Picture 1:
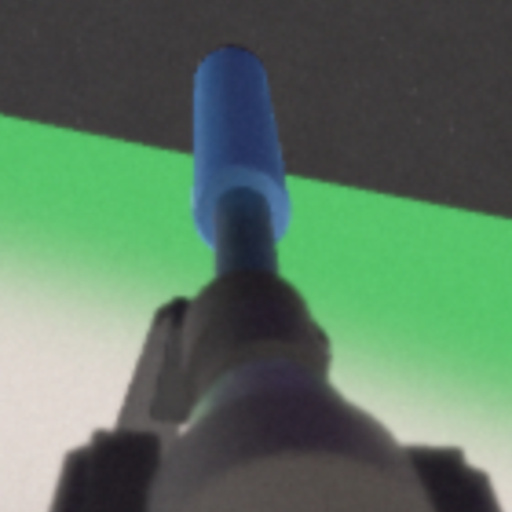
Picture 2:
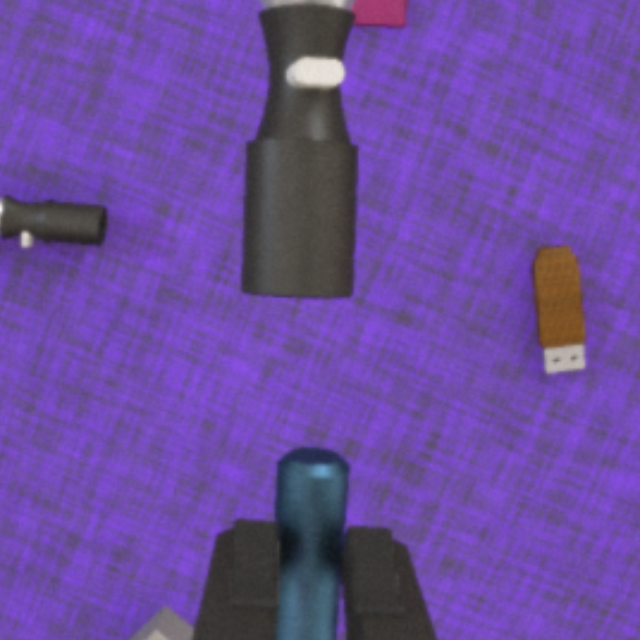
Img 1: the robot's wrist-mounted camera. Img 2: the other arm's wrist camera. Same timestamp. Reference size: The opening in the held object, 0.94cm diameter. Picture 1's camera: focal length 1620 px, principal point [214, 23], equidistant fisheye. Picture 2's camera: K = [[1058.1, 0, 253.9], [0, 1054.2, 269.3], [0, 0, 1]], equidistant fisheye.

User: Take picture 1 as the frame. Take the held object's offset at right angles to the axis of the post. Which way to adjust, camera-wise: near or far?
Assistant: Far.
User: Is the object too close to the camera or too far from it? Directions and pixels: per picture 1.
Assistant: Too close
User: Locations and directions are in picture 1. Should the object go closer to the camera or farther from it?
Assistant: Farther
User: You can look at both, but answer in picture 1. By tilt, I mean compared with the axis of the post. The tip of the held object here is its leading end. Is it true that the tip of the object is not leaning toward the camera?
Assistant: Yes
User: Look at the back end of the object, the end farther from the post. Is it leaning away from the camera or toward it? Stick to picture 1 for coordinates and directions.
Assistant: Toward it
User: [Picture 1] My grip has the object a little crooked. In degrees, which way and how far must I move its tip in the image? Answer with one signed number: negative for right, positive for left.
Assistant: -2°
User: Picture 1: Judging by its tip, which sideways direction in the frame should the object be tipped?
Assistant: Right
